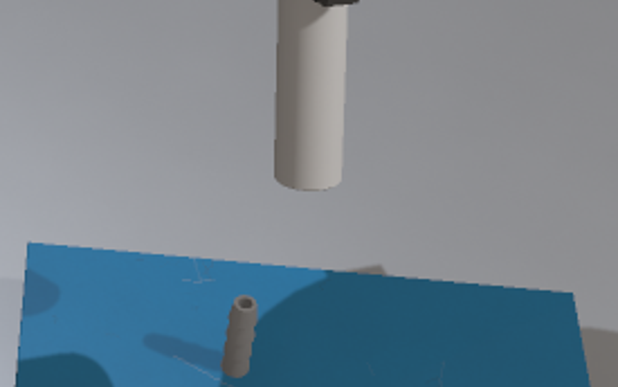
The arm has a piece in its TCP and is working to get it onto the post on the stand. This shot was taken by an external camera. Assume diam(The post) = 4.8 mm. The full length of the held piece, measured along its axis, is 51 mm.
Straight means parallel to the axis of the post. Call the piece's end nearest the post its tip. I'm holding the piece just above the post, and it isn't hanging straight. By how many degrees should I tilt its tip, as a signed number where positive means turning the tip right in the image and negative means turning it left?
-8°
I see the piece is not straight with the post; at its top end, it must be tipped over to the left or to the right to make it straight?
It must be tipped to the right.
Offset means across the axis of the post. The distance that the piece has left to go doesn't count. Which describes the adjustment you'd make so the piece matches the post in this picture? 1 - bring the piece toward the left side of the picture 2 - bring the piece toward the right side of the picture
1
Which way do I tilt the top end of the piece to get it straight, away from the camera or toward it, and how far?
Toward the camera, 18 degrees
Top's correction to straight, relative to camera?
18° toward the camera.
